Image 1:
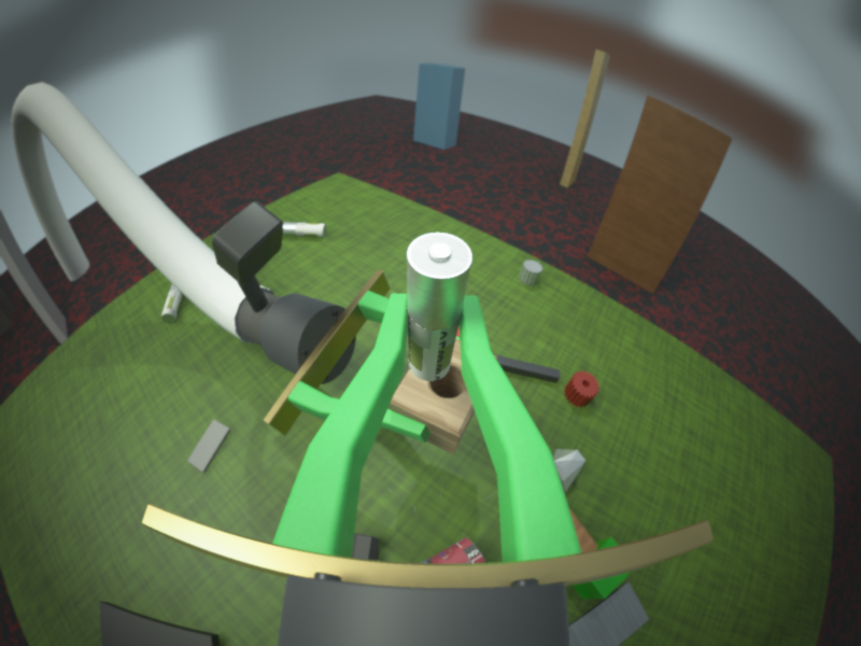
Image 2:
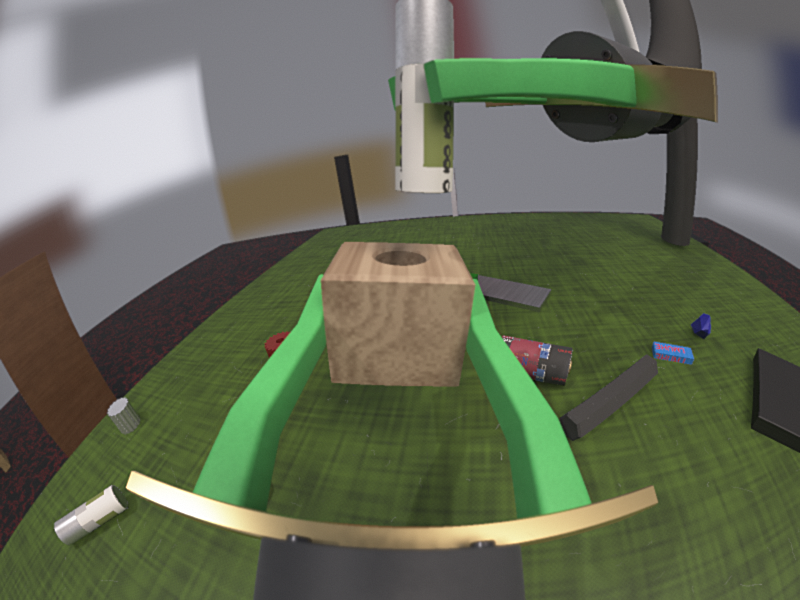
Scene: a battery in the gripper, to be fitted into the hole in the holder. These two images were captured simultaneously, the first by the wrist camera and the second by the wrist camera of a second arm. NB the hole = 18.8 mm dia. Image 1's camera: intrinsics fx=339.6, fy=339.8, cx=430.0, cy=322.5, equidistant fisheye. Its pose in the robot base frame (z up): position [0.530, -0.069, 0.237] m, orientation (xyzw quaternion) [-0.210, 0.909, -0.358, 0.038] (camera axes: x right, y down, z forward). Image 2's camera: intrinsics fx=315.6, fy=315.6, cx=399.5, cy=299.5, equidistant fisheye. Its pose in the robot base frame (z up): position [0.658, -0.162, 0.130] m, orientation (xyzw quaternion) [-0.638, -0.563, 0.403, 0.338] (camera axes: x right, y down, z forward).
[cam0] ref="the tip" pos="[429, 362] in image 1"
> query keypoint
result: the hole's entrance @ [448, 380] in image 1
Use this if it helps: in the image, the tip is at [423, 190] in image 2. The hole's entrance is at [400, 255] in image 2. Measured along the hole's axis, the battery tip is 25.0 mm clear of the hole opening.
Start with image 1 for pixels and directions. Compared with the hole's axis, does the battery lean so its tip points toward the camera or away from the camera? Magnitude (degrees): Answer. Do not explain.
Toward, 1°
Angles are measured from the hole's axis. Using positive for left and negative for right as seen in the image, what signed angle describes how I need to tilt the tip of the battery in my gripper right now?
-2°
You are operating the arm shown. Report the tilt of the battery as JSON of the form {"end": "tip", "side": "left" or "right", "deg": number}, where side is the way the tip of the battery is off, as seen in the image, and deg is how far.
{"end": "tip", "side": "left", "deg": 2}
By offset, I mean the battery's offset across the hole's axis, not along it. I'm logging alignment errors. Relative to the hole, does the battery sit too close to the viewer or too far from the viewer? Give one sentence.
It sits too close to the viewer.
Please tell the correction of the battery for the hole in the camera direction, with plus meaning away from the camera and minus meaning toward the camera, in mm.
+3.3 mm
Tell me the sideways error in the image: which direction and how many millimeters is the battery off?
Left, 9.3 mm
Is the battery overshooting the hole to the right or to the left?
left
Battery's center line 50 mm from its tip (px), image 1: [436, 287]
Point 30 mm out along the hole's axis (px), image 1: [451, 351]
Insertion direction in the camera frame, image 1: [-0.01, 0.55, 0.83]
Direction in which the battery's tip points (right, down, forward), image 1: [-0.05, 0.56, 0.83]
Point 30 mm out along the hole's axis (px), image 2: [403, 173]
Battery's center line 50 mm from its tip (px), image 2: [424, 43]
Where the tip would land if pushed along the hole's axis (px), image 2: [419, 262]
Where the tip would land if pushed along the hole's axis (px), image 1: [429, 385]
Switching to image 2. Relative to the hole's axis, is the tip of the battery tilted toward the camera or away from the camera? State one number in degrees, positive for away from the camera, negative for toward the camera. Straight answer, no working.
-2
